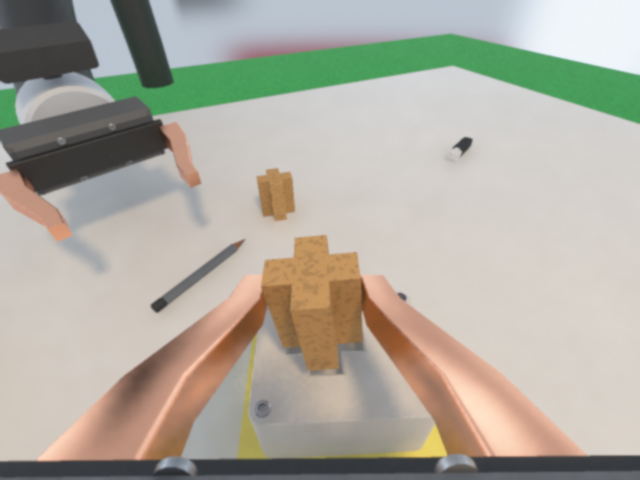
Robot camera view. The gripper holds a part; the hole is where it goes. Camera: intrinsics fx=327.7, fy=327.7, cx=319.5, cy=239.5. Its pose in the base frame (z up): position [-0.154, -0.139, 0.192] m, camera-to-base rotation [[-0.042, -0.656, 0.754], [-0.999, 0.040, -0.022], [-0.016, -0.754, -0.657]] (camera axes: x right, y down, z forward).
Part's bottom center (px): [322, 331]
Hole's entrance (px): [324, 337]
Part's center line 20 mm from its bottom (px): [316, 302]
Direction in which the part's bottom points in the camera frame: [0.11, 0.73, 0.68]
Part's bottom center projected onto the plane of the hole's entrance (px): [322, 349]
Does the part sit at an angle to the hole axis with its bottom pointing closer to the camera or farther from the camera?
Farther
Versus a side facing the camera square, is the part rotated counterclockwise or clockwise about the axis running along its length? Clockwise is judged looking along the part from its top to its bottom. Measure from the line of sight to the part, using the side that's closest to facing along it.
Clockwise
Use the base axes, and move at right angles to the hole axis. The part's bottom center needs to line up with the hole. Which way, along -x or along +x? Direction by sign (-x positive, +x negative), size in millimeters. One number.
-6.2
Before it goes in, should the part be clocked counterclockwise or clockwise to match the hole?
counterclockwise
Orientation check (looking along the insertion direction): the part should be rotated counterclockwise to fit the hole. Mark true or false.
True
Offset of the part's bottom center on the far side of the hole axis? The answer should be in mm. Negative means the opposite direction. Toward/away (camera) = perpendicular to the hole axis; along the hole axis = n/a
-6.3
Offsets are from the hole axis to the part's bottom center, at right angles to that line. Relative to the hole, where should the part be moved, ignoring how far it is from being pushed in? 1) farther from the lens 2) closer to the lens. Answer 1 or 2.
1
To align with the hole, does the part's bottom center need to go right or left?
Right
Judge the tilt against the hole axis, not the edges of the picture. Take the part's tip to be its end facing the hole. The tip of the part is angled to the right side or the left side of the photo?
It is angled to the right side.
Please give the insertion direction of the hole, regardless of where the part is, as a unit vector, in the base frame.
[0.00, 0.00, -1.00]
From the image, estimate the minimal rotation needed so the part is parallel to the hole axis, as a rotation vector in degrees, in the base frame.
[5, 2, 0]
